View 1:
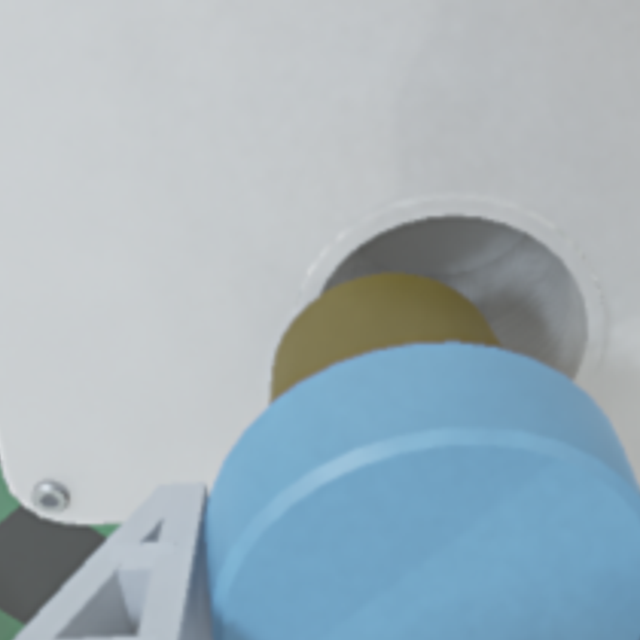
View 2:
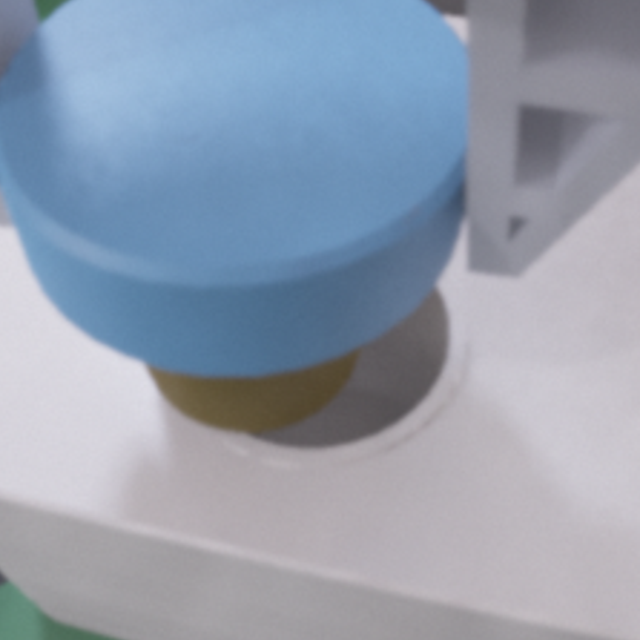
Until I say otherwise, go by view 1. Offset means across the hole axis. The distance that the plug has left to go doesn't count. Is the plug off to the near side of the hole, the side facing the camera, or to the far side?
far
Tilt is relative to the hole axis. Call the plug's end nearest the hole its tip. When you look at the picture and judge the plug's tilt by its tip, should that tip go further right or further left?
The tip should go further right.
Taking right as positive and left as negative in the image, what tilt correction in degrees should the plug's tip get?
6.9°
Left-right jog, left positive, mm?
-7.3 mm
